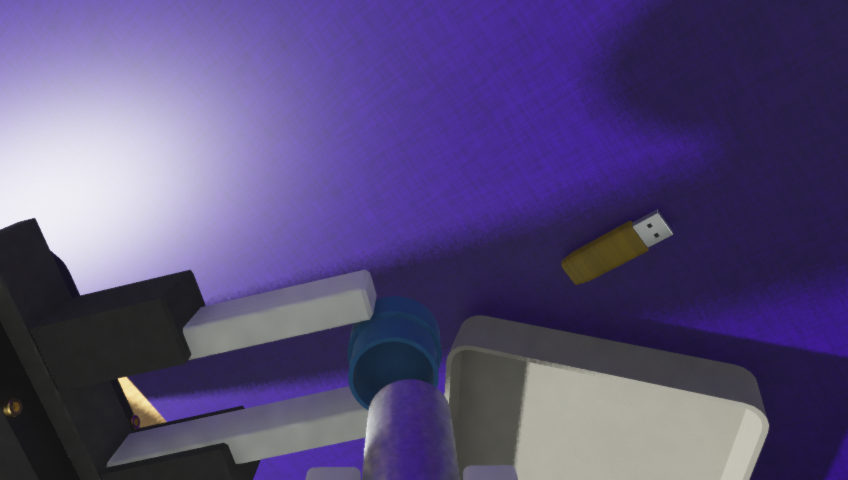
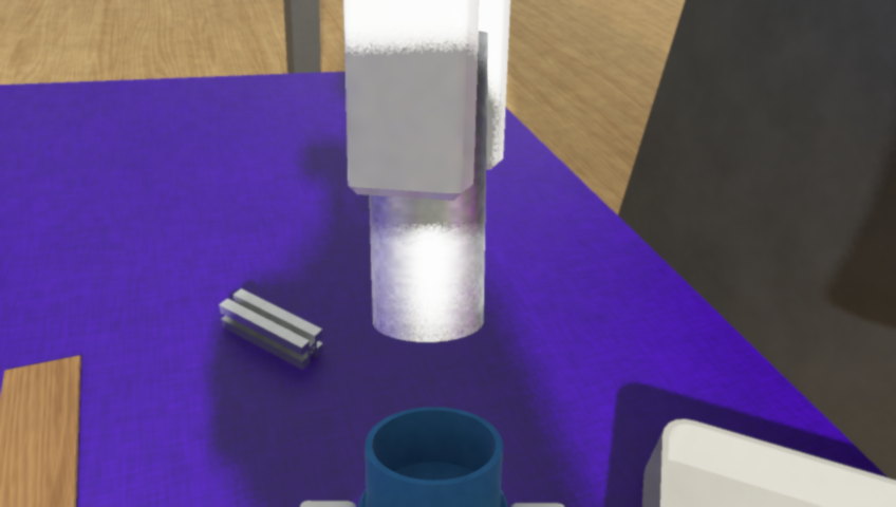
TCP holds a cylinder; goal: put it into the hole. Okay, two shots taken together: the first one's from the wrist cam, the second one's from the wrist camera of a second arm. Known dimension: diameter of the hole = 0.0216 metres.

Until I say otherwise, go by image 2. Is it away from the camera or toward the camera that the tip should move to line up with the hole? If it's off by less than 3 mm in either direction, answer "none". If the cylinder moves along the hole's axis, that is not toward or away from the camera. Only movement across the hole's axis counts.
toward
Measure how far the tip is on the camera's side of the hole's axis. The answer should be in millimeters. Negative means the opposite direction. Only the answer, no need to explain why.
-5
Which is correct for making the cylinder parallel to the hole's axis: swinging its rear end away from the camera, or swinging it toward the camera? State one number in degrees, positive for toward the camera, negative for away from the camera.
1
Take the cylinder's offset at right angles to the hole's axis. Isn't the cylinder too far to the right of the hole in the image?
No
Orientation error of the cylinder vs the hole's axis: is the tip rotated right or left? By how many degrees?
right, 1°
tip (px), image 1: [409, 416]
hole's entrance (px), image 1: [393, 378]
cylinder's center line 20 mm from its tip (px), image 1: [410, 473]
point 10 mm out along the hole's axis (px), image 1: [392, 399]
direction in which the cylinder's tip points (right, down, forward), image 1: [-0.03, -0.28, 0.96]
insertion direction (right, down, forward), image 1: [-0.02, -0.30, 0.95]
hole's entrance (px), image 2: [434, 441]
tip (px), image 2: [428, 320]
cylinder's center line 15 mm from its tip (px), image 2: [427, 235]
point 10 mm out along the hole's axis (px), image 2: [434, 390]
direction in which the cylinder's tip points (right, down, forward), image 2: [0.00, 0.97, 0.26]
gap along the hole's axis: 21 mm
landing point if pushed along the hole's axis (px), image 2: [427, 427]
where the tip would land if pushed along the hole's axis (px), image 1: [409, 370]
